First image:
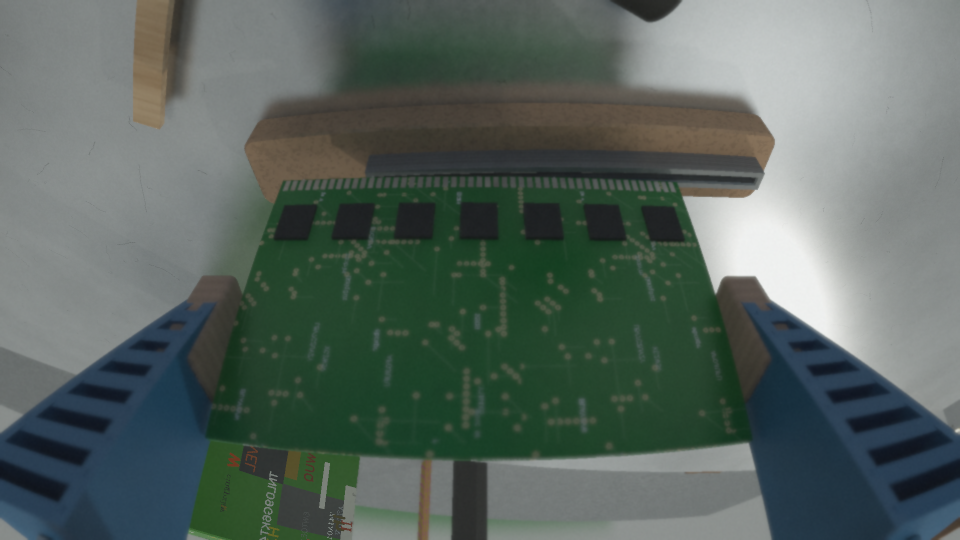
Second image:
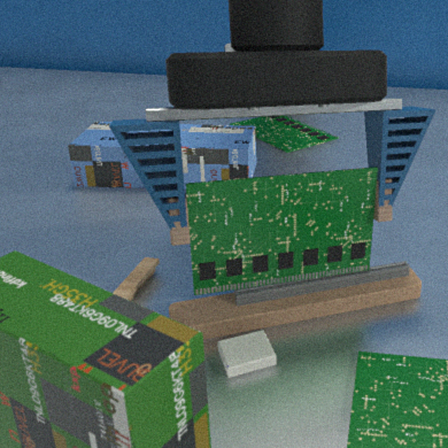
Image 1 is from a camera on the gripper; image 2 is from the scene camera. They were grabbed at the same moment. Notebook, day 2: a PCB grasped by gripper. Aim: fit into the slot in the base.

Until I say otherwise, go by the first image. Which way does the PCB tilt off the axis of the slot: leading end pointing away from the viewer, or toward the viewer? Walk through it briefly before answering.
If it were straight, the PCB would be seen about 40° from end-on
It's seen about 42° from end-on
Its back end leans 42 - 40 = 2° away from the viewer, so its leading end points toward the viewer
Answer: toward

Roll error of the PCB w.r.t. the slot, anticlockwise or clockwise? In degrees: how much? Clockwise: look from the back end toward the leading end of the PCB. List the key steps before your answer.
Across its leading end, its midline runs from (293,181) to (666,183)
Matched to the slot, that would run from (295,186) to (668,178)
So it's rolled about 2° clockwise
Answer: 2° clockwise

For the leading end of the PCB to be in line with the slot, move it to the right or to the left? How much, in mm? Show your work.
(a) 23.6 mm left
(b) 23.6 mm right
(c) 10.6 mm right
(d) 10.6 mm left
Leading end at (480,178), slot at (576,176)
Gap along the axis ≈ 1.2 mm
Pushed straight in, it lands at (480,175)
Its miss has a component of 96.6 px to the left
Scale that way ≈ 4.1 px/mm
Offset = 96.6 / 4.1 = 23.6 mm
Answer: b
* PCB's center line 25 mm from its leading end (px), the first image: (479,259)
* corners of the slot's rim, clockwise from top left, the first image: (382,177), (750,178), (747,184), (383,183)
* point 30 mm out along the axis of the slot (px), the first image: (595,272)
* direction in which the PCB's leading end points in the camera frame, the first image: [0.00, -0.80, 0.60]
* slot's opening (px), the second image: (326,277)
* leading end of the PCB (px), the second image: (285,281)
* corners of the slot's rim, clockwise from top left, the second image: (242,290), (401,263), (402,265), (243,292)
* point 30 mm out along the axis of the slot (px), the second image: (327,231)
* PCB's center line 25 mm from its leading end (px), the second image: (286,243)
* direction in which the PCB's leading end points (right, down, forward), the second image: [-0.06, 0.90, 0.43]
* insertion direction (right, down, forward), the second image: [-0.05, 0.91, 0.40]
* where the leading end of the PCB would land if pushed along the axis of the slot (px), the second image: (285,283)
